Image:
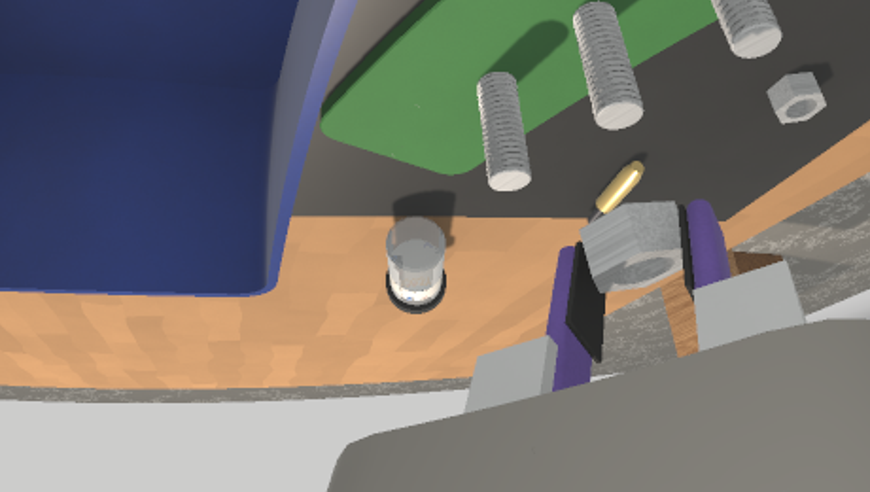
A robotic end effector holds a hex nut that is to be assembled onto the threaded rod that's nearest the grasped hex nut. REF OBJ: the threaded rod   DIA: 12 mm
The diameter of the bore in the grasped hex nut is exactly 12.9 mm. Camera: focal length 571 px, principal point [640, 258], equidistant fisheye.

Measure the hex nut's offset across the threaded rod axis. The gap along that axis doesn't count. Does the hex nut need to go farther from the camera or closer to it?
Farther from the camera, by 8 mm.

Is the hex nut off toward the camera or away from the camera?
toward the camera

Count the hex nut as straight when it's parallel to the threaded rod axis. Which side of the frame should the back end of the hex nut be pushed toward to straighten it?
Left

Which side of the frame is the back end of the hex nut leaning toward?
Right
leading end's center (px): [628, 225]
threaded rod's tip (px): [620, 116]
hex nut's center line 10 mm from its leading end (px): [643, 270]
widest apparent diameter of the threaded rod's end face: 49 px
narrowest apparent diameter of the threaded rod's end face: 25 px
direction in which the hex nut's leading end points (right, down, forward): [-0.29, -0.90, 0.32]
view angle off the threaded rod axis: 58 degrees
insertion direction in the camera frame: [-0.23, -0.92, 0.31]
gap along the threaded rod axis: 0.030 m
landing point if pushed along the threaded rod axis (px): [598, 102]
